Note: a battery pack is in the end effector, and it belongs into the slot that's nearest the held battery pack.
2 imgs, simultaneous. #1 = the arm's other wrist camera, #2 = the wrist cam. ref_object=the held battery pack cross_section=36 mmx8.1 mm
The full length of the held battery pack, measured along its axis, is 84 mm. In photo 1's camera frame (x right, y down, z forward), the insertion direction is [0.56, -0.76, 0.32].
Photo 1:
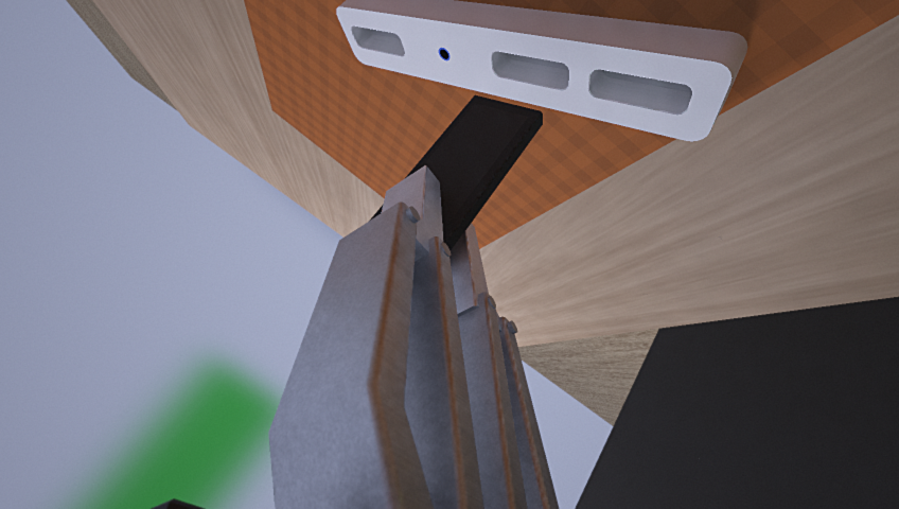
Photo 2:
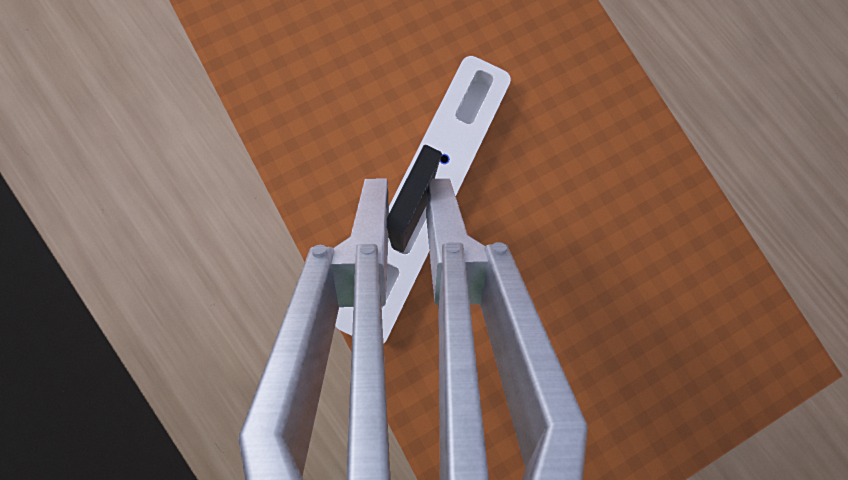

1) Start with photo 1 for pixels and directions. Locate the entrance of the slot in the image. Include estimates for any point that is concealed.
(528, 70)

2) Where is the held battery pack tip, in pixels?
(507, 109)

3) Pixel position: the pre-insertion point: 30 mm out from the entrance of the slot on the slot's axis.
(496, 110)

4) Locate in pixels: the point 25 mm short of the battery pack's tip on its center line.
(478, 146)

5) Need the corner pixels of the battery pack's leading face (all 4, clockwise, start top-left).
(473, 94), (542, 111), (542, 126), (476, 108)

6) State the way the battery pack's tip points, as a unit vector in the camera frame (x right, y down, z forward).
[0.56, -0.76, 0.32]

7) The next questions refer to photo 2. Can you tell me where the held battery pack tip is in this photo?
(410, 223)

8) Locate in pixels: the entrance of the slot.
(412, 224)

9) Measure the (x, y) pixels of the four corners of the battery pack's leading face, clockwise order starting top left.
(416, 195), (428, 200), (403, 253), (390, 247)

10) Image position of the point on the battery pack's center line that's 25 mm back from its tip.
(410, 216)

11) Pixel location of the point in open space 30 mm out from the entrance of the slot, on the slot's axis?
(413, 216)

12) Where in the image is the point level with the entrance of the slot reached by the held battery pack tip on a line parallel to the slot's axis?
(409, 230)

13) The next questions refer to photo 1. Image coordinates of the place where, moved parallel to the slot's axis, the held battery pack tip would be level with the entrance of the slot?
(537, 71)

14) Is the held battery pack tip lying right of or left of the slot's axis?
right

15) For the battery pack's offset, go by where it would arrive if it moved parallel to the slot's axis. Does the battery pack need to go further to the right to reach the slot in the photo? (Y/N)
N

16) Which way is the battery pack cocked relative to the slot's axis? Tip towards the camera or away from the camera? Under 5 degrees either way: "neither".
neither

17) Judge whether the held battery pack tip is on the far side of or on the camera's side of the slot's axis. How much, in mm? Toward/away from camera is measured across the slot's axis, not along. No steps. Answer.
2.9 mm to the camera's side

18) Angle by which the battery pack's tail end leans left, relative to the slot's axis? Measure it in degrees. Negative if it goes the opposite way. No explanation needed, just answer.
0

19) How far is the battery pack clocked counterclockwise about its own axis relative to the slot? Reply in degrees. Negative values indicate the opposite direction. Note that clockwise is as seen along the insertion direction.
0

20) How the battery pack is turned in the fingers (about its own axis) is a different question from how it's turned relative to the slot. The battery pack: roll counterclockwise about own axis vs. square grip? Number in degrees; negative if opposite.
-27

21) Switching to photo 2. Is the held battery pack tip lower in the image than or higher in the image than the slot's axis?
lower

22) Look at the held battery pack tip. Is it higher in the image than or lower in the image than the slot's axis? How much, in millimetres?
4.3 mm lower
